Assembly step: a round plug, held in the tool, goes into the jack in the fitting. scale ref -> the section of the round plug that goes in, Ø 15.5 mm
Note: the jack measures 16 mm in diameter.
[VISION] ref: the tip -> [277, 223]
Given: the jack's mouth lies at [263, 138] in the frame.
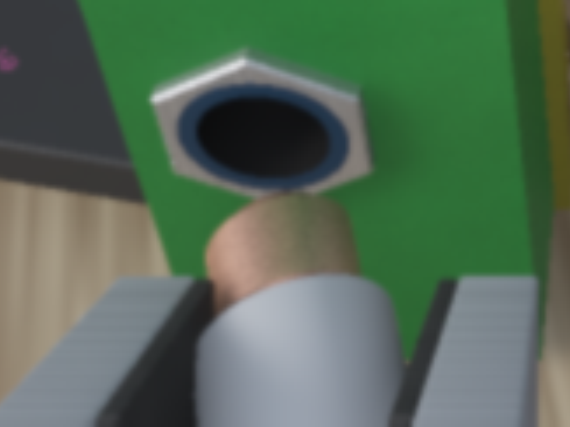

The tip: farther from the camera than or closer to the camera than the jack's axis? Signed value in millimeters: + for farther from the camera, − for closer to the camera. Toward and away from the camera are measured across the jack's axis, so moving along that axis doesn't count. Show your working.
Tip at [277, 223], jack at [263, 138]
Gap along the axis ≈ 13.6 mm
Pushed straight in, it lands at [303, 118]
Its miss has a component of 26.7 px closer to the camera
Scale that way ≈ 5.22 px/mm
Offset = 26.7 / 5.22 = 5.1 mm
=> -5.1
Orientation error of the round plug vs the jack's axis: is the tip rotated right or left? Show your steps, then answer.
Tip at [277, 223]
20 mm back along its center line: [304, 394]
If it were straight, that would be at [231, 407]
The difference has a component of 67.1 px right
At about 10.16 px/mm, that's 67.1 / 10.16 = 6.6 mm
Its rear end leans asin(6.6 / 20) = 19° that way, so its tip points left
=> left
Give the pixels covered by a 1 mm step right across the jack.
8.5
